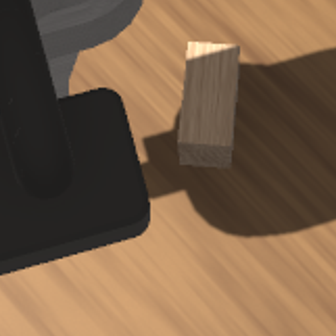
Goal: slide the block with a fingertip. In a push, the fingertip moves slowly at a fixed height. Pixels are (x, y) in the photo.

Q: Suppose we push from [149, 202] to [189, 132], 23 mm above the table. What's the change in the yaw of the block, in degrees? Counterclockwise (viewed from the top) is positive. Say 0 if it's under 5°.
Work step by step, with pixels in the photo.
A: In the photo, it goes mostly up.
The center of mass is at [209, 105]. Projected to the push's height, it's at [209, 98].
The push's line passes through the center of mass.
Pushing up, through the center of mass, slides it with almost no turn.
Answer: 0
